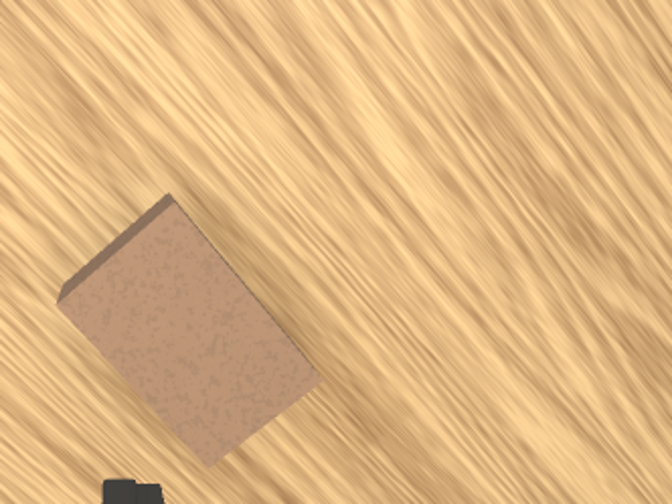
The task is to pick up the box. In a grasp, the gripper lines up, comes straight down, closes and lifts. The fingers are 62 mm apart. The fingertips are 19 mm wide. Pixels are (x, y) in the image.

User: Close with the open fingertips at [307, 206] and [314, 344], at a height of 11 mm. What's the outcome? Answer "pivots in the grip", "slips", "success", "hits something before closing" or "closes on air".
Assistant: hits something before closing
